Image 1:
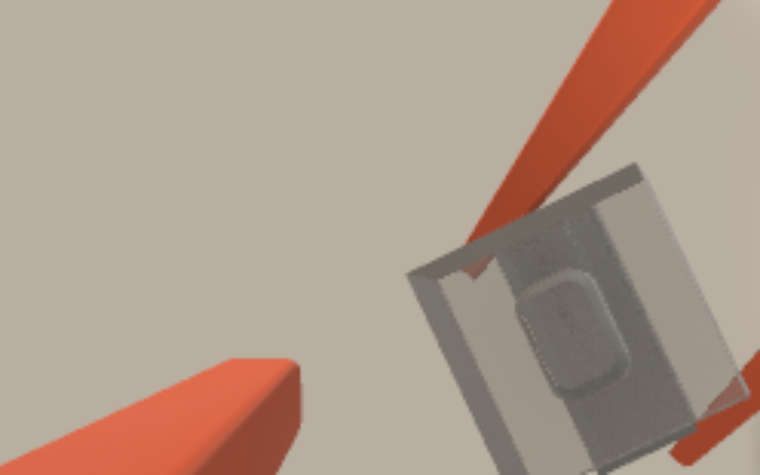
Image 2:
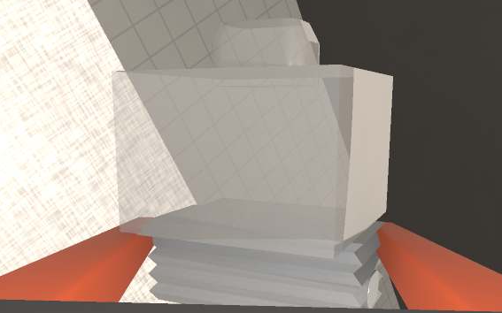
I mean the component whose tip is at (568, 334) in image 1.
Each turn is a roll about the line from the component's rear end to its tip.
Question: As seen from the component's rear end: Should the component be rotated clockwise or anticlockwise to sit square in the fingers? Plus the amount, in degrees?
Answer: 23° clockwise
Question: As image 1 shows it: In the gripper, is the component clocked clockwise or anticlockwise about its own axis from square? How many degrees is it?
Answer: 23° clockwise
